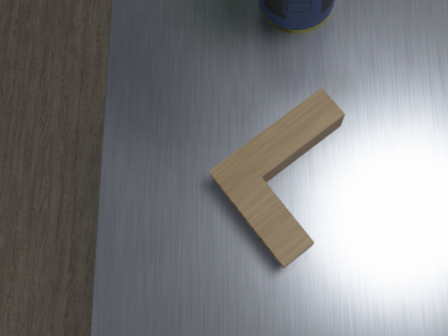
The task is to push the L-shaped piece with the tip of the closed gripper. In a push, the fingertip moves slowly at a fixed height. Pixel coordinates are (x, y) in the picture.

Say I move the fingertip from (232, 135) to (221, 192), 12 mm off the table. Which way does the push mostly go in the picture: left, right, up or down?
down

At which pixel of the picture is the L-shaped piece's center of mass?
(276, 174)

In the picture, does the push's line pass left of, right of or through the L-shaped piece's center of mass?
Left of it

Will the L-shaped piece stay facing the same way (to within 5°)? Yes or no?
No
